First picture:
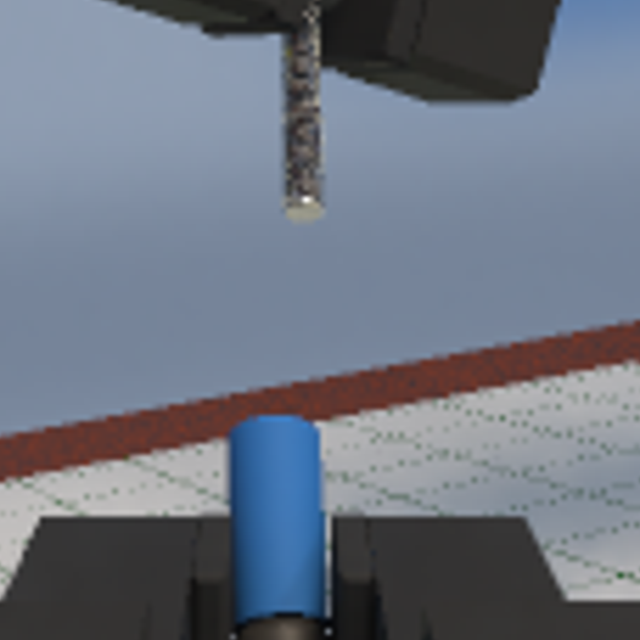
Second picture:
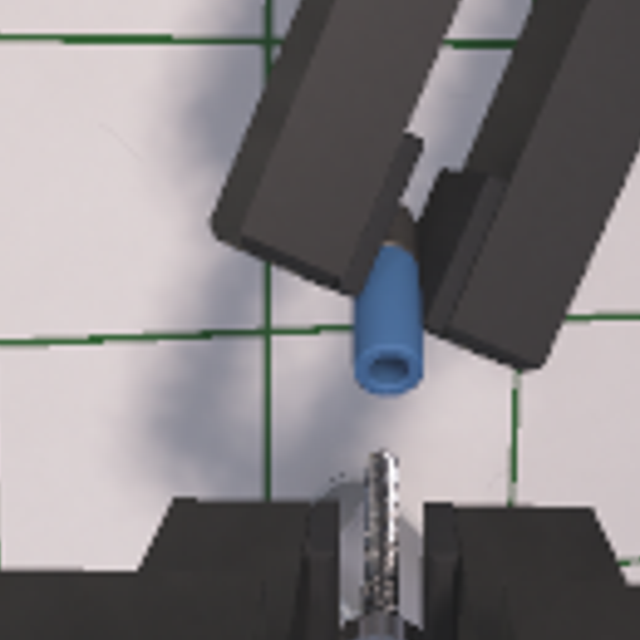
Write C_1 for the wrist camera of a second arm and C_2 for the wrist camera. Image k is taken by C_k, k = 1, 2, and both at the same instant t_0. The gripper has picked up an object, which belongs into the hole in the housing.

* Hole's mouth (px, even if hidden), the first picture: [272, 432]
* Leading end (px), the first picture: [303, 213]
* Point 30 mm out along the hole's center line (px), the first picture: [257, 85]
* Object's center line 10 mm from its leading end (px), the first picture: [301, 100]
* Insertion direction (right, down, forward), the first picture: [0.04, 0.93, -0.36]
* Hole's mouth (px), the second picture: [389, 373]
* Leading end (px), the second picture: [382, 462]
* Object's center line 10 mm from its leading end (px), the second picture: [381, 545]
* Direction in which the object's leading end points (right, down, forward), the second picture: [0.03, -0.74, 0.67]
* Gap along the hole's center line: 16.4 mm
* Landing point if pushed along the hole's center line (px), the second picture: [378, 339]
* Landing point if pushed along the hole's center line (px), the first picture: [314, 412]
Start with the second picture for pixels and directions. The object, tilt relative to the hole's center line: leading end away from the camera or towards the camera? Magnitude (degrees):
0°
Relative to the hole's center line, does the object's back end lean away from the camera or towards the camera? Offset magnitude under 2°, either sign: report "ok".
ok
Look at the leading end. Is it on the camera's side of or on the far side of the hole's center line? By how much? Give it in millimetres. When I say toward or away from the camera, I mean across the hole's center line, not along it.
4.3 mm to the camera's side
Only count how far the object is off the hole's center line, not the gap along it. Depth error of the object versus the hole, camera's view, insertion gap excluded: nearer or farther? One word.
nearer
